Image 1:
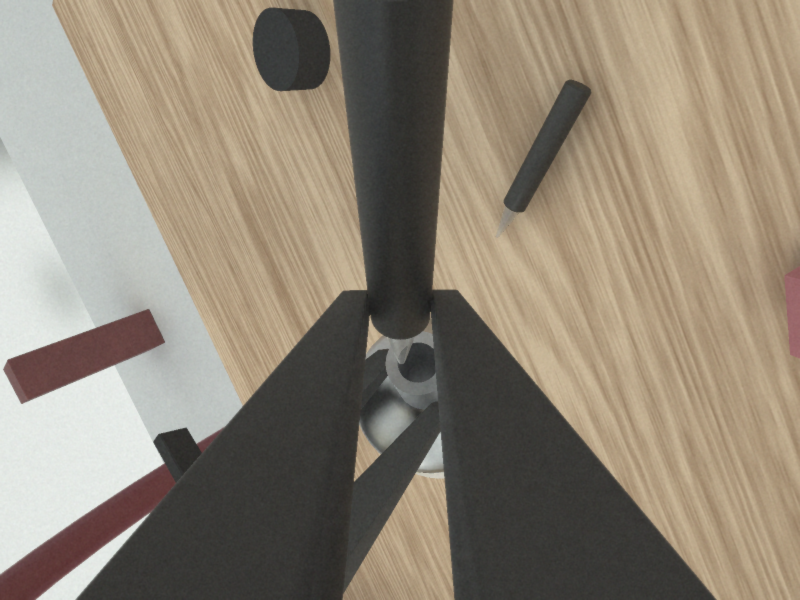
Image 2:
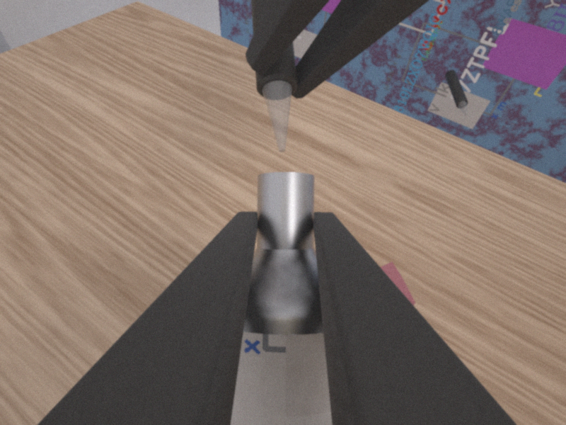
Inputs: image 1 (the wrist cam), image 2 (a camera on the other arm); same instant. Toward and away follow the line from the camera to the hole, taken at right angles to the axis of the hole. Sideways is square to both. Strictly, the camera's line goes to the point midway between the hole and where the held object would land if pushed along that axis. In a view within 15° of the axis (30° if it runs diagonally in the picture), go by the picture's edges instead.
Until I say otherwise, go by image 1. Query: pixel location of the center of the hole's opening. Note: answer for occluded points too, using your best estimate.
(417,362)
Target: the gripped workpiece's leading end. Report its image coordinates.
(401,360)
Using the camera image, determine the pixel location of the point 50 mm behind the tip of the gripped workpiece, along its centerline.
(398,227)
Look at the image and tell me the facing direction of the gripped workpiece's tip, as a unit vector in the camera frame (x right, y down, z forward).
[0.01, 0.57, 0.82]
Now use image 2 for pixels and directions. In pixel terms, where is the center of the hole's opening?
(285,176)
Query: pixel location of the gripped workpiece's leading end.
(282,150)
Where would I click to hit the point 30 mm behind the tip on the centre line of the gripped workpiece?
(275,67)
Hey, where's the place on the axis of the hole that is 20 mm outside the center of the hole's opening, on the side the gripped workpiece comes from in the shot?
(286,114)
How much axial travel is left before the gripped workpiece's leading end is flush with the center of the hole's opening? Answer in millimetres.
7.4 mm
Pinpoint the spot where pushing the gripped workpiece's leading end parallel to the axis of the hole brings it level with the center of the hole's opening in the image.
(281,174)
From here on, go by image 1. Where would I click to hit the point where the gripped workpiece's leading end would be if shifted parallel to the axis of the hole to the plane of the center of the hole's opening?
(405,367)
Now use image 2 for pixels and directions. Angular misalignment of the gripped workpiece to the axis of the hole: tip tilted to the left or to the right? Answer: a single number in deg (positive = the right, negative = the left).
4.7
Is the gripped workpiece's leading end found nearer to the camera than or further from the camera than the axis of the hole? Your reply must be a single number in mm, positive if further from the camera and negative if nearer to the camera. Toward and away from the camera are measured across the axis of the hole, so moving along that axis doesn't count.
-3.6
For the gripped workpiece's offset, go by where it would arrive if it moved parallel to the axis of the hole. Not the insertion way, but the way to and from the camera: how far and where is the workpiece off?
3.6 mm too close to the camera
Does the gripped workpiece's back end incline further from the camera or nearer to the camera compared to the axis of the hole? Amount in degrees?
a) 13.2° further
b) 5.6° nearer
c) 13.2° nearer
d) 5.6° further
a
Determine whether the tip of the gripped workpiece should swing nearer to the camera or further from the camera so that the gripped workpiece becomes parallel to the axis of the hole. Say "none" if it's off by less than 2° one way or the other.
further
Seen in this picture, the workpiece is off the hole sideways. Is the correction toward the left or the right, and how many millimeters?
Toward the right, 1.3 mm
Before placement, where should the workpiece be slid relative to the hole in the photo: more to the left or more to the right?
It should be slid more to the right.
